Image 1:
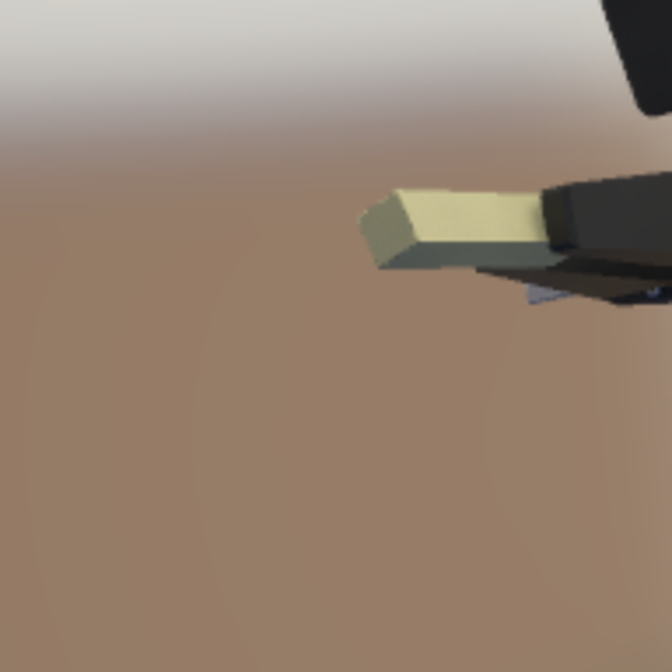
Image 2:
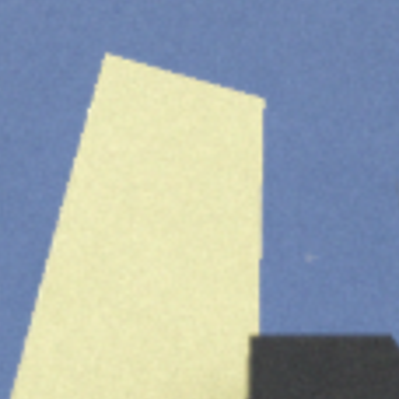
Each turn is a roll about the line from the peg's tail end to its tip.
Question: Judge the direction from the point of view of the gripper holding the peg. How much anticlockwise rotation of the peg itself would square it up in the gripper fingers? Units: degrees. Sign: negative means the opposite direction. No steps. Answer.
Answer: 17
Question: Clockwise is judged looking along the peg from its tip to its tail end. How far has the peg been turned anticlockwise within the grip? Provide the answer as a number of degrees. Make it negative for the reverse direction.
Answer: 17
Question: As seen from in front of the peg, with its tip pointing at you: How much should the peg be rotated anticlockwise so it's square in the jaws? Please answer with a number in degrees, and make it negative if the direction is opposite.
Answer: -17
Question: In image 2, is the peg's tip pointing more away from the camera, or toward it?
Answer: away
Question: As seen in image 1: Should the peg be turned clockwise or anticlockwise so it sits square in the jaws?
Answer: clockwise
